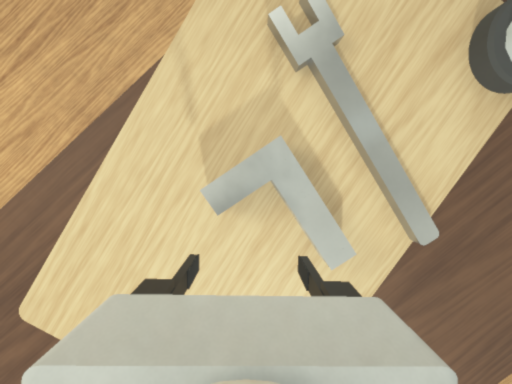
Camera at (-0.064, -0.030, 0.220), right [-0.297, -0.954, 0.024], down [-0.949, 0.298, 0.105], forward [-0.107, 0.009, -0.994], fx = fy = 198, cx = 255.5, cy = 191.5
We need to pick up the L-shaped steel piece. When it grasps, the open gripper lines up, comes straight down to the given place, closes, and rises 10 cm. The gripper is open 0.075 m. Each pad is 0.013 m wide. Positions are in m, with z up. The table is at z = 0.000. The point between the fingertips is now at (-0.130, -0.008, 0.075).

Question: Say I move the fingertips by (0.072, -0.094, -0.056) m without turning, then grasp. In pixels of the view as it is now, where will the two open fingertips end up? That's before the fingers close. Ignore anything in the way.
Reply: (280, 142) and (354, 144)

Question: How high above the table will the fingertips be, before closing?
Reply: 0.019 m

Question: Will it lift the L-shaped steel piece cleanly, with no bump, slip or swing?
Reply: No.
